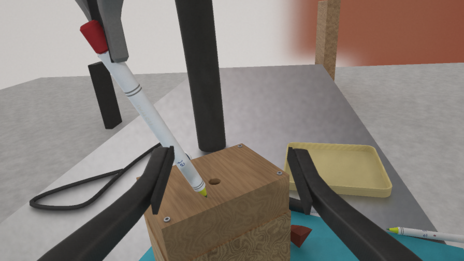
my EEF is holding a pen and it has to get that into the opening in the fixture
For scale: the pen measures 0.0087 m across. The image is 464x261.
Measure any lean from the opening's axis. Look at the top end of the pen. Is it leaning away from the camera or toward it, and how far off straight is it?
Toward the camera, 12.5 degrees
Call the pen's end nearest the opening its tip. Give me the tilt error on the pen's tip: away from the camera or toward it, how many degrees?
Away from the camera, 12.5°
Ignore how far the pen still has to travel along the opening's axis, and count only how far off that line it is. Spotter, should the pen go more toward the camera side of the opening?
No
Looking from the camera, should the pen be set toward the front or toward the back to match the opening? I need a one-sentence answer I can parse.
It should be set toward the back.
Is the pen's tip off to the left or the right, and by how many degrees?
The right, 18.3°
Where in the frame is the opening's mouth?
x=214, y=181
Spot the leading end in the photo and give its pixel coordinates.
x=206, y=197
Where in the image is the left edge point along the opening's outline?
x=208, y=181
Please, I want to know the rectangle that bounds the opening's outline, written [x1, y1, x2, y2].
[208, 177, 220, 184]
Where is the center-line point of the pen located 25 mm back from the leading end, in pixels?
x=191, y=174
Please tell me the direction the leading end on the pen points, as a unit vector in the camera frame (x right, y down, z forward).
[0.34, 0.72, 0.60]
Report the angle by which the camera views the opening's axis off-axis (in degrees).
56.5
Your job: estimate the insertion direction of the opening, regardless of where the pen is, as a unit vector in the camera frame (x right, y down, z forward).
[0.07, 0.91, 0.41]
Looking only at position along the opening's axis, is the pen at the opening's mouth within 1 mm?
Yes
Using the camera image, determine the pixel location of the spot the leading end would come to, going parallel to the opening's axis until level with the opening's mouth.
x=206, y=197
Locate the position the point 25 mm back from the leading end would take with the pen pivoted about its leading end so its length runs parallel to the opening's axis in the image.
x=202, y=166
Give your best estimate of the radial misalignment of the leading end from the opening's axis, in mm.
20.6
